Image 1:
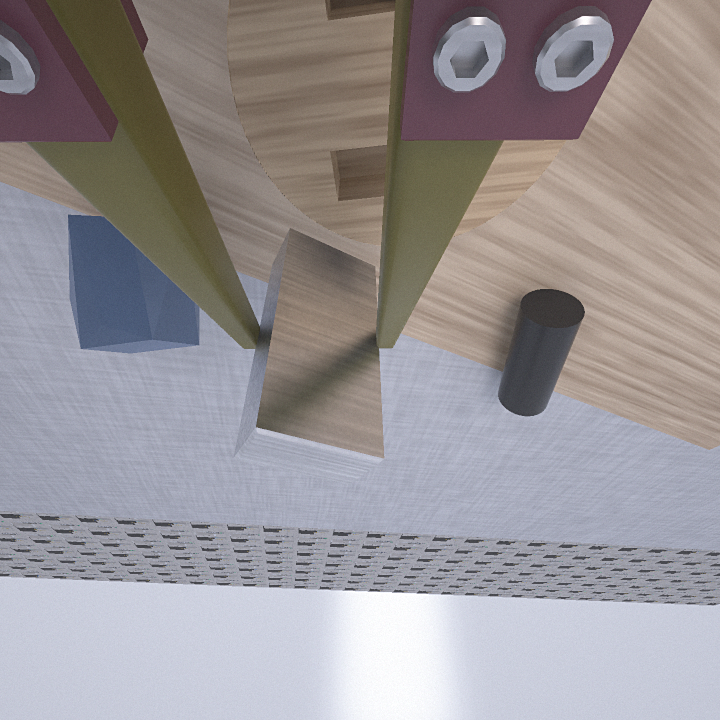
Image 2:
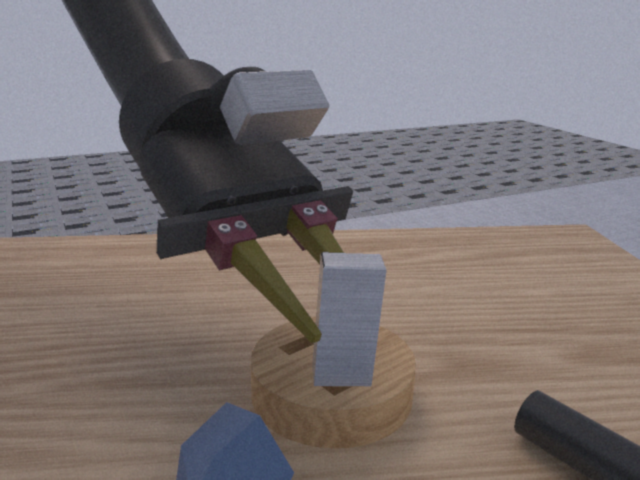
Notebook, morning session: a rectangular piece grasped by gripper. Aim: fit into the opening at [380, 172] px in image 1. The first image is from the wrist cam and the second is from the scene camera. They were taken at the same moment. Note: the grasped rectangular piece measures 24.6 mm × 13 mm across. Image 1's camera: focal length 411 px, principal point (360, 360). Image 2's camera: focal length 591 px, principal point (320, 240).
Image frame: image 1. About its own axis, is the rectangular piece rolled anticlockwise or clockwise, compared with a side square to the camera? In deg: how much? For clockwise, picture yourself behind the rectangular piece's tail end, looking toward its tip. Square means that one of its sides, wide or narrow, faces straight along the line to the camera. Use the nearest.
Clockwise, 22°

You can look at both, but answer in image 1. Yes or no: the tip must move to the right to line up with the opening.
Yes

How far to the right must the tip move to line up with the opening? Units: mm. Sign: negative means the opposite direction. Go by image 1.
14

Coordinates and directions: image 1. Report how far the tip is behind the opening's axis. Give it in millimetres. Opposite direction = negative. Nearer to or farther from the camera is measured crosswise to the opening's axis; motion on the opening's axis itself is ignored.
18

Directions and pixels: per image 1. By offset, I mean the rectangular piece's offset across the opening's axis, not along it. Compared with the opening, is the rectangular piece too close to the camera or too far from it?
Too far

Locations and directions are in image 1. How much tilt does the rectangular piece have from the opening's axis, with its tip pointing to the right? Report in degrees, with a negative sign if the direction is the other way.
-1

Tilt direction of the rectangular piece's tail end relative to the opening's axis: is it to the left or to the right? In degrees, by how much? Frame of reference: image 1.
Right, 1°

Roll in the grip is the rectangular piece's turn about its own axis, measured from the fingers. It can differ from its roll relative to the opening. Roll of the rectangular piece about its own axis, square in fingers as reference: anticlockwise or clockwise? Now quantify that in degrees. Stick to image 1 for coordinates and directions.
Clockwise, 29°

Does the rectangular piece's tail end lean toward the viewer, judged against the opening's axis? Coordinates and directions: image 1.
No

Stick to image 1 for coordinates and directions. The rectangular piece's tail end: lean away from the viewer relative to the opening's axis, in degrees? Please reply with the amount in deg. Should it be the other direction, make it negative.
4

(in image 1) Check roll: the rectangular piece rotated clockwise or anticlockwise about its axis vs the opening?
Clockwise

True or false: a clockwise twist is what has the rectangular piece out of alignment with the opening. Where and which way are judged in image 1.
True
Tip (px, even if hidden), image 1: (323, 263)
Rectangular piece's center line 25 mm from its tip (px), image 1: (318, 331)
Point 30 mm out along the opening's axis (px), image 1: (384, 231)
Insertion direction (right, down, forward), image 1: [0.00, -0.74, 0.68]
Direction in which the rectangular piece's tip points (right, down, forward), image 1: [-0.01, -0.78, 0.63]
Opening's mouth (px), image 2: (344, 379)
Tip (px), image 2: (341, 377)
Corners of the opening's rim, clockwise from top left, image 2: (315, 382), (354, 363), (373, 376), (334, 396)
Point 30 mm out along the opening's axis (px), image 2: (347, 324)
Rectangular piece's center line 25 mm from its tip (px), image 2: (346, 329)
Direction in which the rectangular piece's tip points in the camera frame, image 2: [-0.07, 0.90, 0.42]
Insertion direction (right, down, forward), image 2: [-0.02, 0.93, 0.38]
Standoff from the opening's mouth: 17 mm
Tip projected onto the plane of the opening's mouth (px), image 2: (339, 409)
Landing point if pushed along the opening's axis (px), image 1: (327, 231)

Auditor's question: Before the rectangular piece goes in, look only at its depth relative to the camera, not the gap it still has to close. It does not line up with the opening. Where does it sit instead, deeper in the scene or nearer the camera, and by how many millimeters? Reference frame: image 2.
Nearer the camera, 23 mm

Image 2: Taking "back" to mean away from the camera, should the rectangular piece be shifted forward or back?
back

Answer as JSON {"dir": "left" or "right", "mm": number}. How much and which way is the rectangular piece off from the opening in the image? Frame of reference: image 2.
{"dir": "left", "mm": 2}

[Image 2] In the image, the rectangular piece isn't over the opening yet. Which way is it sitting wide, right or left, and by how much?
Left, 2 mm
